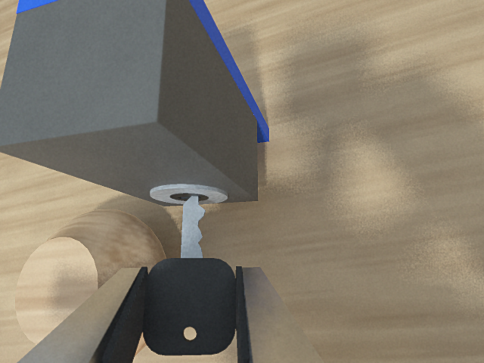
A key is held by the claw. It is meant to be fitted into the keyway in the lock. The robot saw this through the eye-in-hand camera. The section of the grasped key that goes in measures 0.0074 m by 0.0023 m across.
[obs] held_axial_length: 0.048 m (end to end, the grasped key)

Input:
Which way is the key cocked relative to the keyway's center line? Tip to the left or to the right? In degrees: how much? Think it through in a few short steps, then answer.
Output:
Tip at (195, 196)
30 mm back along its center line: (191, 289)
If it were straight, that would be at (191, 289)
The difference has a component of 0.1 px to the right
At about 3.22 px/mm, that's 0.1 / 3.22 = 0.0 mm
Its rear end leans asin(0.0 / 30) = 0° that way
=> 0°
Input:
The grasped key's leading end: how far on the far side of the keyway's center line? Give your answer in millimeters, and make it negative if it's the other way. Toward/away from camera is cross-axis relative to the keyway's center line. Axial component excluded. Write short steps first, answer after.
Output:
Tip at (195, 196), keyway at (189, 197)
Gap along the axis ≈ 0.2 mm
Pushed straight in, it lands at (195, 196)
Its miss has a component of 1.2 px nearer to the camera
Scale that way ≈ 0.61 px/mm
Offset = 1.2 / 0.61 = 2.0 mm
=> -2.0
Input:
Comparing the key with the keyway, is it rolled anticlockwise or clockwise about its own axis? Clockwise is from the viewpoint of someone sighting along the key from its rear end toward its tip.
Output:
clockwise
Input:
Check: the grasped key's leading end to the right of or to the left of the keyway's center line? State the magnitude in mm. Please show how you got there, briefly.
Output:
Tip at (195, 196), keyway at (189, 197)
Gap along the axis ≈ 0.2 mm
Pushed straight in, it lands at (195, 196)
Its miss has a component of 5.7 px to the right
Scale that way ≈ 2.94 px/mm
Offset = 5.7 / 2.94 = 1.9 mm
=> right, 1.9 mm
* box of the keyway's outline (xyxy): [177, 195, 201, 198]
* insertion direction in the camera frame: [0.00, -0.97, 0.25]
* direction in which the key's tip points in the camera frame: [-0.01, -0.96, 0.29]
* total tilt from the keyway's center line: 3°
